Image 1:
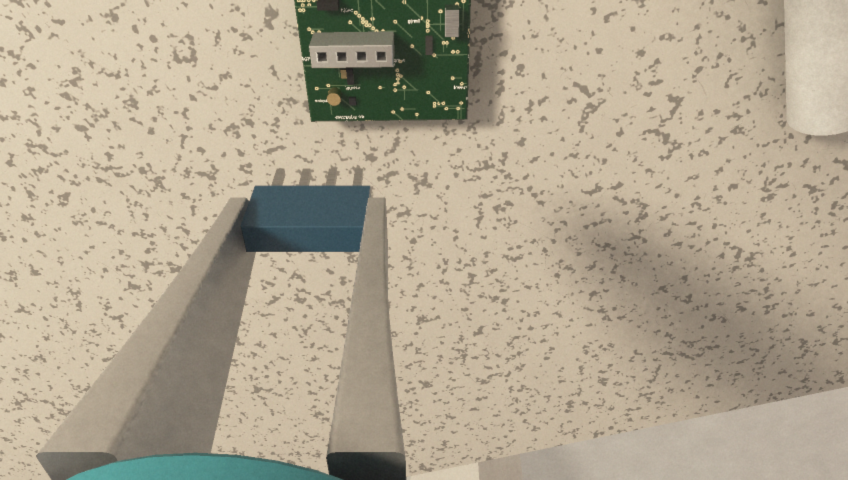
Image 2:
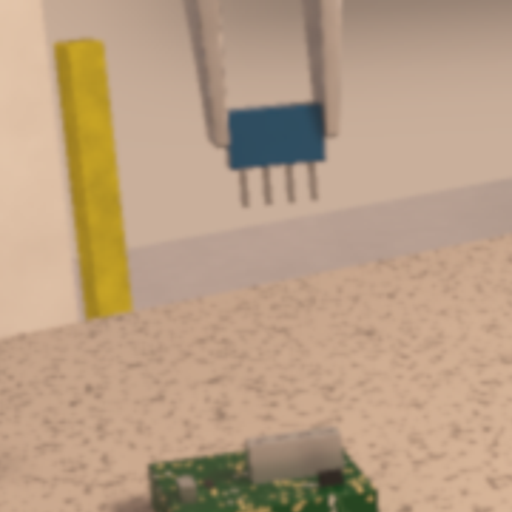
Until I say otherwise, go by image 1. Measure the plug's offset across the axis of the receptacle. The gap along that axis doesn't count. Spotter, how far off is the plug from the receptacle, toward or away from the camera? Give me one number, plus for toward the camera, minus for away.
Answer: -2 mm
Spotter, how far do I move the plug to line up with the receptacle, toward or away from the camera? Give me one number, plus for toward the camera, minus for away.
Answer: +2 mm
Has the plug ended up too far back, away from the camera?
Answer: Yes
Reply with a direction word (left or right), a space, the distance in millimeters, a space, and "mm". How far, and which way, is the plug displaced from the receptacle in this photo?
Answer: left 2 mm
